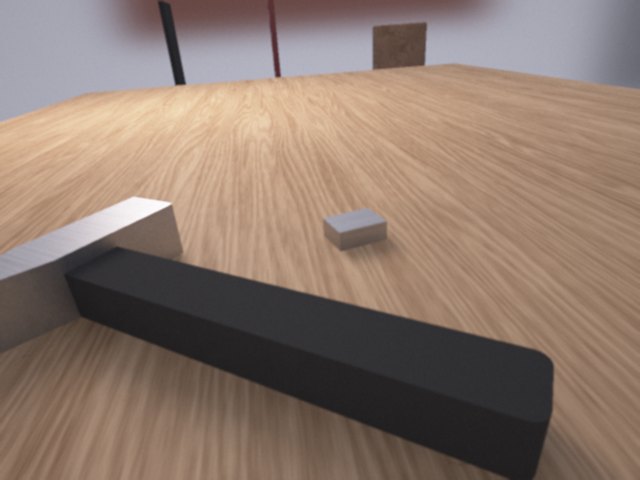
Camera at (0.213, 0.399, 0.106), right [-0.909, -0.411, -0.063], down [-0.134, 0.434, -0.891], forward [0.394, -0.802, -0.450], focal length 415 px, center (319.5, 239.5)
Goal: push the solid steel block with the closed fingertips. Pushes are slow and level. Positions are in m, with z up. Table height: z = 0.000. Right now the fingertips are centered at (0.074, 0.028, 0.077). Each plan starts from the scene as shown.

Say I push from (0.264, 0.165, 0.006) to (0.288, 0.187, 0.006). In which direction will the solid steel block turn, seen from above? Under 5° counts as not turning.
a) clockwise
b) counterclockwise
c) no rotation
b

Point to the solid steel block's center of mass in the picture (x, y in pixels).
(354, 228)

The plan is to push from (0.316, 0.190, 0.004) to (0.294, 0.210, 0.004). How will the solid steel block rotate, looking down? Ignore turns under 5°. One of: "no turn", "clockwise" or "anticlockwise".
anticlockwise

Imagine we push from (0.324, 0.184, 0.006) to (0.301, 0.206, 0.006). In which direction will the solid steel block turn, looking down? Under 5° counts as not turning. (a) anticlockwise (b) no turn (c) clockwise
a

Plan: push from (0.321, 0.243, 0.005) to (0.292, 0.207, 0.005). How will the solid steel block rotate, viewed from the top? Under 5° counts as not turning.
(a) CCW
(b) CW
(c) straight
c
